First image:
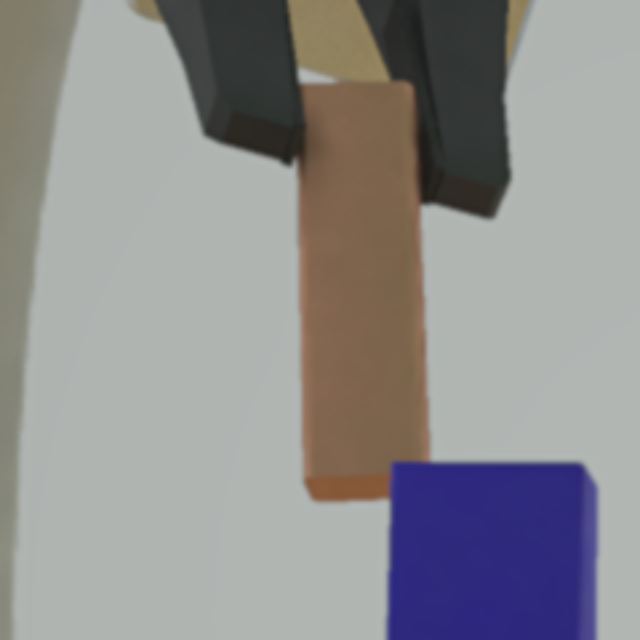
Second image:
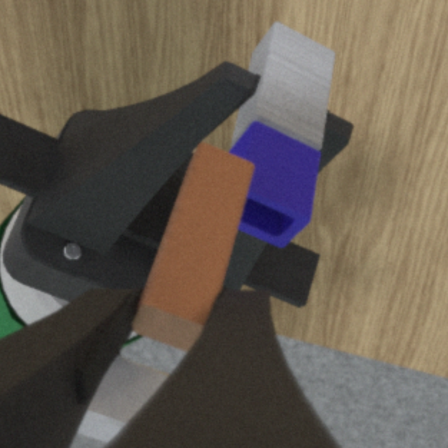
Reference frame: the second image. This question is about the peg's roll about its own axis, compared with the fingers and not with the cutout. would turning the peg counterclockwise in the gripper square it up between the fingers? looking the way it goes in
yes
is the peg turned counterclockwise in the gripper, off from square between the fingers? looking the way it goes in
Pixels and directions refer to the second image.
no
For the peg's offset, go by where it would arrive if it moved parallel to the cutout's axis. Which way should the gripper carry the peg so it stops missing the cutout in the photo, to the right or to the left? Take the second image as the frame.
It should carry it to the right.
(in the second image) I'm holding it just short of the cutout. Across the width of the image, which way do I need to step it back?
To the right.
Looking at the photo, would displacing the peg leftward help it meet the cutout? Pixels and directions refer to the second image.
No
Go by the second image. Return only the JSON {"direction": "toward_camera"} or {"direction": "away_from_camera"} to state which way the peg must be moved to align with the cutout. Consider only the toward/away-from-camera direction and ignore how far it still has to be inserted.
{"direction": "away_from_camera"}
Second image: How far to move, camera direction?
13.8 mm away from the camera.
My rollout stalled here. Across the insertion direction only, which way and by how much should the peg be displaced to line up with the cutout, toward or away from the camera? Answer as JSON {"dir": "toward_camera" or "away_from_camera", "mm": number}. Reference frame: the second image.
{"dir": "away_from_camera", "mm": 13.8}
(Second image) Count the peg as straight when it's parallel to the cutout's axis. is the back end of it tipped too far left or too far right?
left
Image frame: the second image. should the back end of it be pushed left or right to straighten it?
right
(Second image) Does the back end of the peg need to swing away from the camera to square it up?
Yes
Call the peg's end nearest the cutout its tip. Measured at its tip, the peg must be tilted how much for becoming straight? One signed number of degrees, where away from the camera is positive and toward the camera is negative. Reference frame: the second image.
-9°
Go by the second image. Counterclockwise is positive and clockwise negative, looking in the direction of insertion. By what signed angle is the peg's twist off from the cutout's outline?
+7°
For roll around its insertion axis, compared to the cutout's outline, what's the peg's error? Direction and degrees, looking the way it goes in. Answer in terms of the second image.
Counterclockwise 7°
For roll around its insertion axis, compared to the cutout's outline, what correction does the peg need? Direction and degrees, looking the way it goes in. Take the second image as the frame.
Clockwise 7°
